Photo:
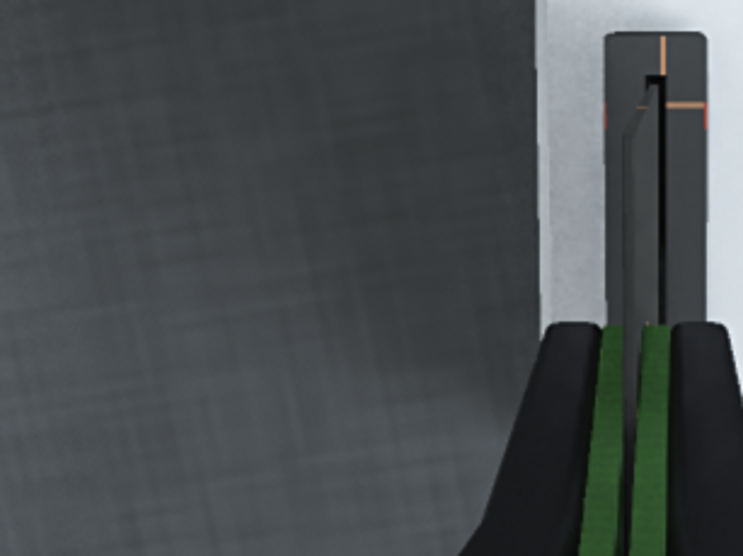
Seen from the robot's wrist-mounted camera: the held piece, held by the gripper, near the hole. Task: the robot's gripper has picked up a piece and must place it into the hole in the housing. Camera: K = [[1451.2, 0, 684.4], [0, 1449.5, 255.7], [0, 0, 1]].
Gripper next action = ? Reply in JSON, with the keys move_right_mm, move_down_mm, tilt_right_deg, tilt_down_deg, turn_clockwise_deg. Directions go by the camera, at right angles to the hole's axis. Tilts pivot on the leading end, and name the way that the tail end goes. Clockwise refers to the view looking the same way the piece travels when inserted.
{"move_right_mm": 0.0, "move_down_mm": 0.0, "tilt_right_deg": 0, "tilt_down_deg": 0, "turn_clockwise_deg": 0}
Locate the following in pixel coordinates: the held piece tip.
(655, 293)
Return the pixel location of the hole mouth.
(656, 285)
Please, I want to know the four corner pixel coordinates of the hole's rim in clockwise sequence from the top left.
(644, 74), (666, 74), (667, 486), (646, 486)
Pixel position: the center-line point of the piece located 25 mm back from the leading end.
(650, 334)
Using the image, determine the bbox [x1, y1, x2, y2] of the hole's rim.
[644, 74, 667, 486]
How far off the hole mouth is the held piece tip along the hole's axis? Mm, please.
Hard to tell when looking along the axis: about 0 to 11 mm. A side view would settle it.
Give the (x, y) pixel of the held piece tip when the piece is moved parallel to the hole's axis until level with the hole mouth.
(656, 285)
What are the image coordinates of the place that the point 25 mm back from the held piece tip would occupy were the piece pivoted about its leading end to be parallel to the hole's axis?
(650, 334)
